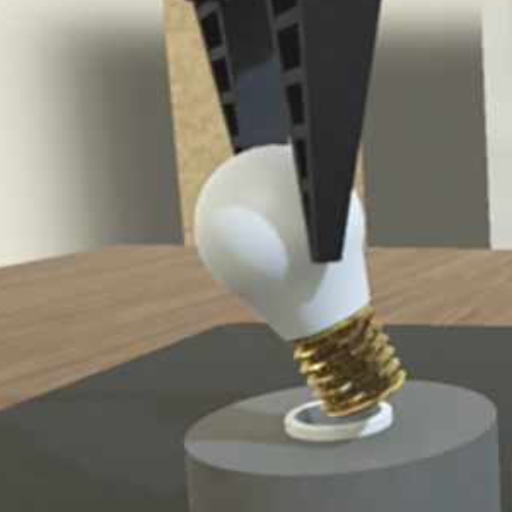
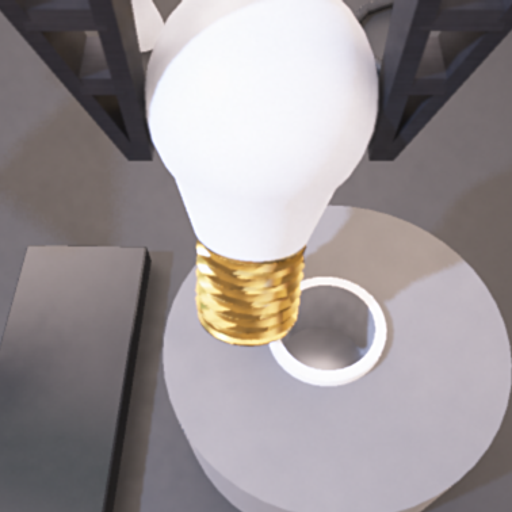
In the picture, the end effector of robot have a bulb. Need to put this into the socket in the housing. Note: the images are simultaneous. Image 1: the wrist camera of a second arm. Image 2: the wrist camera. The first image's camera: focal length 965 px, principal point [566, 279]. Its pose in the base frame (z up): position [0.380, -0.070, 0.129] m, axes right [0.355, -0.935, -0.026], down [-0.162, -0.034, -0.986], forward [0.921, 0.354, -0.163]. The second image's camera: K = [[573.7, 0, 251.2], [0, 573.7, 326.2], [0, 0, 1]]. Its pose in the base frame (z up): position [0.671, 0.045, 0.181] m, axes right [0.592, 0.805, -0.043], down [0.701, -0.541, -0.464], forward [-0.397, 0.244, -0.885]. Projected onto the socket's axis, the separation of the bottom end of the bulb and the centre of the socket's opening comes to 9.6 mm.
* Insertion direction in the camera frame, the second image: [0.04, 0.46, 0.88]
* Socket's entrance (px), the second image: [326, 326]
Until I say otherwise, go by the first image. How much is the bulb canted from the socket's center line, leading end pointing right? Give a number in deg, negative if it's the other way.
22
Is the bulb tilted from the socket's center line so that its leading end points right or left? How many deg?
22 deg right
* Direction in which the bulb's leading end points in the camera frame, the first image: [0.38, 0.89, 0.26]
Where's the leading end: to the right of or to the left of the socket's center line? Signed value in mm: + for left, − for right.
-8.3
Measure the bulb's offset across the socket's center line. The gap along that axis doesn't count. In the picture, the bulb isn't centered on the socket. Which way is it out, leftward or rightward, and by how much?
Rightward, 8.3 mm
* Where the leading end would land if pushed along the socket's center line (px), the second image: [248, 332]
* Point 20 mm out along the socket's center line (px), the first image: [334, 348]
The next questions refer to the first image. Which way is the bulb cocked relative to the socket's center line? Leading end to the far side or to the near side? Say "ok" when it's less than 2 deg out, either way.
ok
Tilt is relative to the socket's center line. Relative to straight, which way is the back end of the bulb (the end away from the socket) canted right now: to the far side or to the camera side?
Camera side
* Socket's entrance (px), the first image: [338, 412]
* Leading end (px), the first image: [366, 397]
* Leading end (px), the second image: [246, 315]
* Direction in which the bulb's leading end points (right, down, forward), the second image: [-0.06, 0.75, 0.66]
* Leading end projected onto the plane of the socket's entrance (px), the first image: [368, 428]
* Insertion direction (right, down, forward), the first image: [0.03, 0.99, 0.16]
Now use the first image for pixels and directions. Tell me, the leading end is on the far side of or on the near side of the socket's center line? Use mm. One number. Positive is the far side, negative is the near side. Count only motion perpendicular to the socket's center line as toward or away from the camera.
-19.6
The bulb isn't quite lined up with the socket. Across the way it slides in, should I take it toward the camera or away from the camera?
away
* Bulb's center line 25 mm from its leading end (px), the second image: [252, 231]
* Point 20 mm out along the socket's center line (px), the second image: [332, 287]
